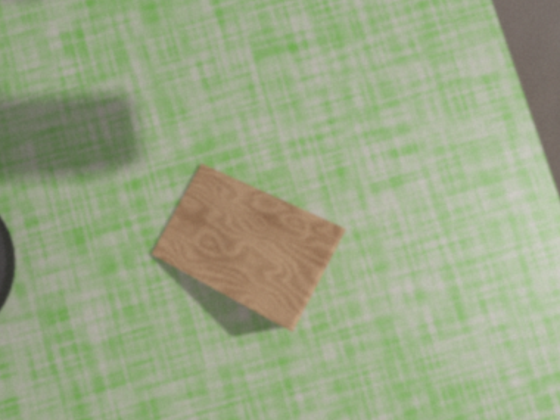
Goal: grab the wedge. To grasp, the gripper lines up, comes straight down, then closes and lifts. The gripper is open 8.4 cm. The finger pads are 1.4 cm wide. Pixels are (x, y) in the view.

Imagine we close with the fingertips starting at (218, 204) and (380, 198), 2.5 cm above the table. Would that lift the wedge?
No
